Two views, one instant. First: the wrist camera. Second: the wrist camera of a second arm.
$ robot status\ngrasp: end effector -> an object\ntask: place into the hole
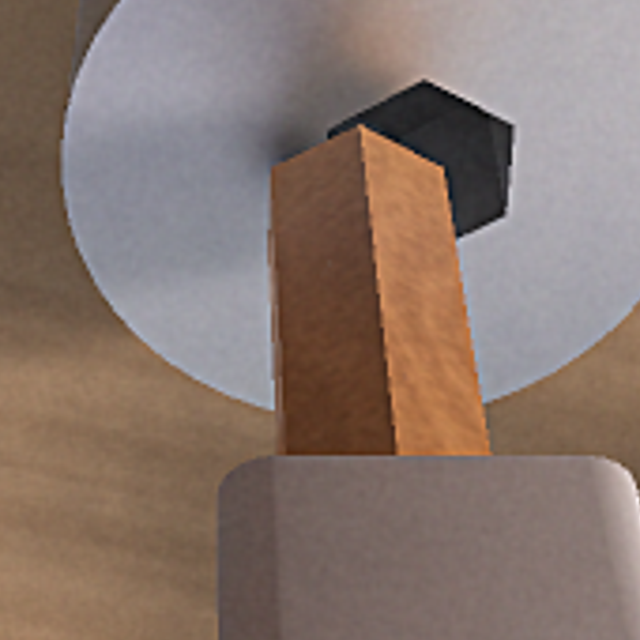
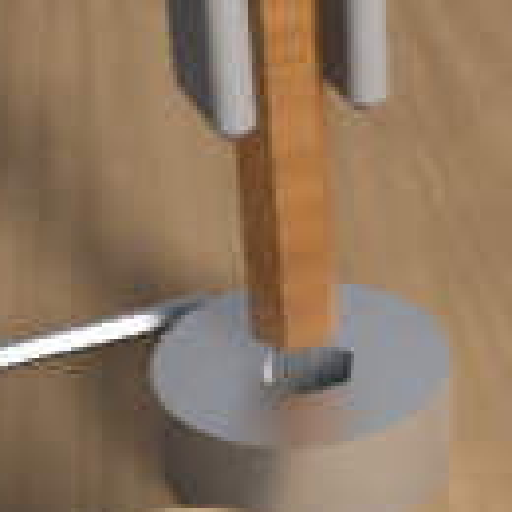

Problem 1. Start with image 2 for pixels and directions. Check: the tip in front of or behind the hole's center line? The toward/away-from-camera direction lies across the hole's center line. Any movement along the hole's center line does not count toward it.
Behind
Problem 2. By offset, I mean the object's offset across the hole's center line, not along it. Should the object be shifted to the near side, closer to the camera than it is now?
Yes
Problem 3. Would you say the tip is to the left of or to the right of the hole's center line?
Left
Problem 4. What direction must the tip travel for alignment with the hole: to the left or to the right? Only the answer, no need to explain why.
Right
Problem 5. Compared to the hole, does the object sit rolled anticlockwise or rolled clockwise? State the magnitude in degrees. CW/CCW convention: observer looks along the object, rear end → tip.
Clockwise, 2°
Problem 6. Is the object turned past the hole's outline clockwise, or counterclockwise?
clockwise
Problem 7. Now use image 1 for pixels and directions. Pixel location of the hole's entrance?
(418, 173)
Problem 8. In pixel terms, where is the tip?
(353, 205)
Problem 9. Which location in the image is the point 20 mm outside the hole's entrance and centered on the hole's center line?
(438, 337)
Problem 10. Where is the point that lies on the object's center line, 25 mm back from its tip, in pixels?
(376, 427)
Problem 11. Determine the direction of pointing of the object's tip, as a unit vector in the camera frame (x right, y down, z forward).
[0.00, -0.70, 0.71]
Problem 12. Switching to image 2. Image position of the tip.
(294, 330)
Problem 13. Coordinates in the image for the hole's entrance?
(308, 366)
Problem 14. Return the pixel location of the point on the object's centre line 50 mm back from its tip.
(274, 35)
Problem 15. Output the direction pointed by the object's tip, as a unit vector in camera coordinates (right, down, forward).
[0.06, 0.82, 0.56]
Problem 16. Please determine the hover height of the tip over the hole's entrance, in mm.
3.9 mm
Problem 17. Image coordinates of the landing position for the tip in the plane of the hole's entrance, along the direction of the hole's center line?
(295, 350)
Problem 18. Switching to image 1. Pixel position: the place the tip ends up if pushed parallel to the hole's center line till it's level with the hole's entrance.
(351, 175)
